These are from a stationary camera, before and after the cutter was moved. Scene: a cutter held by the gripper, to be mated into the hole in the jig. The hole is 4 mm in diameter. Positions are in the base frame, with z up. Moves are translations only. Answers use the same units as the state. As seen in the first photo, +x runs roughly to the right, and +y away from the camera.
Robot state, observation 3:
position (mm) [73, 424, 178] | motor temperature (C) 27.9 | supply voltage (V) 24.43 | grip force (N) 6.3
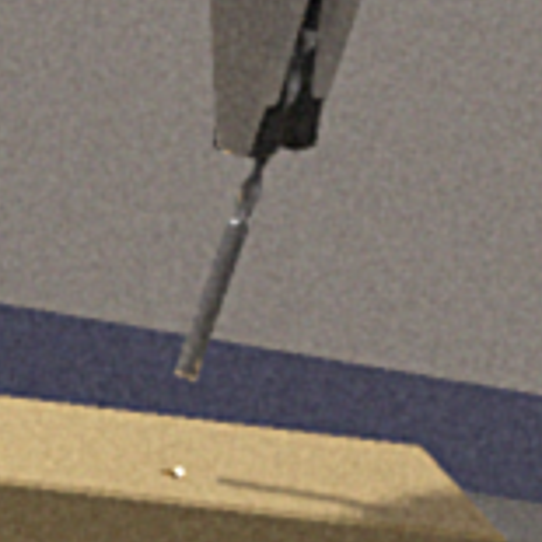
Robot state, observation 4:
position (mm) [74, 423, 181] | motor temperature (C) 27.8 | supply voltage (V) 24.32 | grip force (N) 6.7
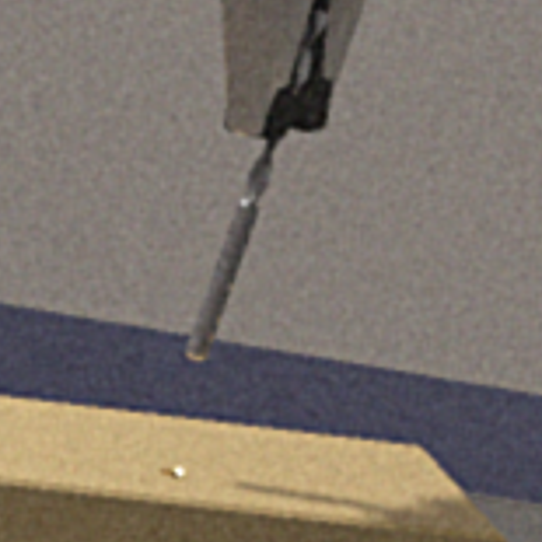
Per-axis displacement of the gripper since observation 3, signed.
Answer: [1, -1, 3]
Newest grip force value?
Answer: 6.7 N
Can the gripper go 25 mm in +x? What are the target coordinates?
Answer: [99, 423, 181]
